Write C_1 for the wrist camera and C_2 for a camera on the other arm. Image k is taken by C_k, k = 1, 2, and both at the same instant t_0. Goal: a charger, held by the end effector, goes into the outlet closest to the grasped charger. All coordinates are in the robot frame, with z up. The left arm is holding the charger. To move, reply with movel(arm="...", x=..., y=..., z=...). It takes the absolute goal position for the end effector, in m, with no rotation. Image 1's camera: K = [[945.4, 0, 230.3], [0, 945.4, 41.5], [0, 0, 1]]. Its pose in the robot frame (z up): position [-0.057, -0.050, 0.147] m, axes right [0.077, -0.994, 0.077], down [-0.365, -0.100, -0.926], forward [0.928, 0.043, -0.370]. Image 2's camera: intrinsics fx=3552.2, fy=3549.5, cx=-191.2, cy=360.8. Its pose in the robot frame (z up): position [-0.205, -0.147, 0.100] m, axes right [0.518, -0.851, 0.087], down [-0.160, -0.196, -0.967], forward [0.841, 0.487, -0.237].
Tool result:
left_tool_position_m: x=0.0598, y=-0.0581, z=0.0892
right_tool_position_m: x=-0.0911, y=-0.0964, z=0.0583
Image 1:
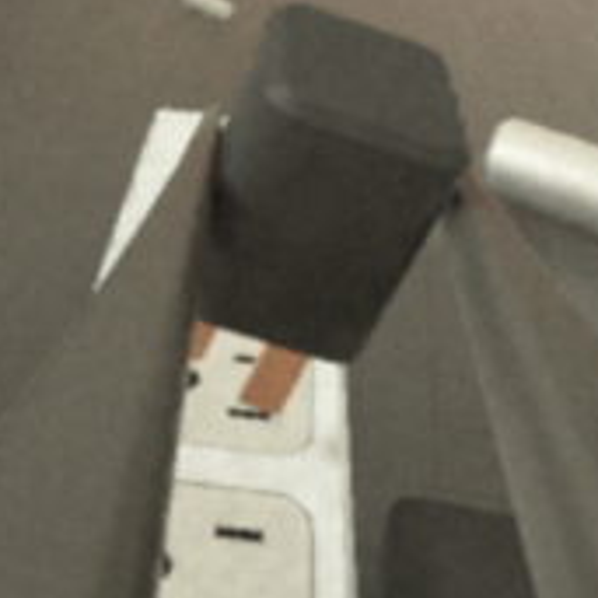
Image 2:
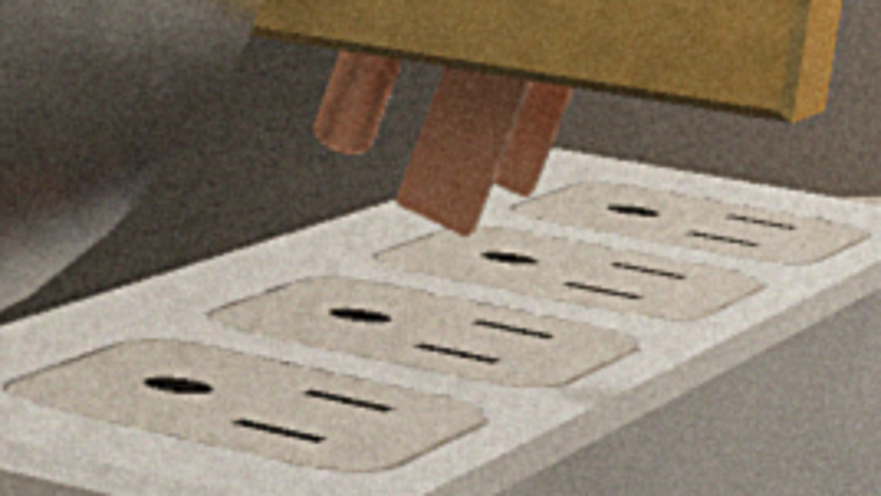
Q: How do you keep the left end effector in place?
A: movel(arm="left", x=0.0598, y=-0.0581, z=0.0892)
